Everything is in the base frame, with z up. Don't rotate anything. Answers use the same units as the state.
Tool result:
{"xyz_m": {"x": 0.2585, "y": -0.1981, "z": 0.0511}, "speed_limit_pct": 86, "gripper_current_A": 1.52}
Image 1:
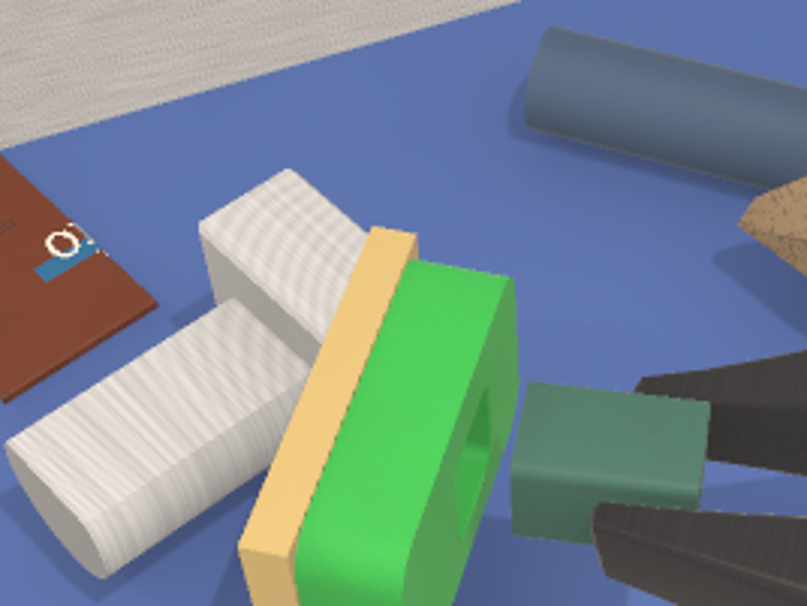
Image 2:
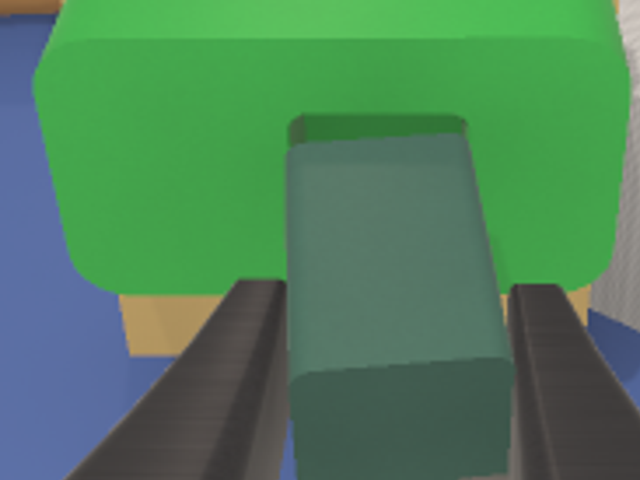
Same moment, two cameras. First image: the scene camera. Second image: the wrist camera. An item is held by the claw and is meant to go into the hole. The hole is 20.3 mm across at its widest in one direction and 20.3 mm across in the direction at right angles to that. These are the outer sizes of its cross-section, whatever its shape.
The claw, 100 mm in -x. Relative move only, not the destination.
{"x": -0.1000, "y": 0.0000, "z": 0.0000}
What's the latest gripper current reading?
1.52 A
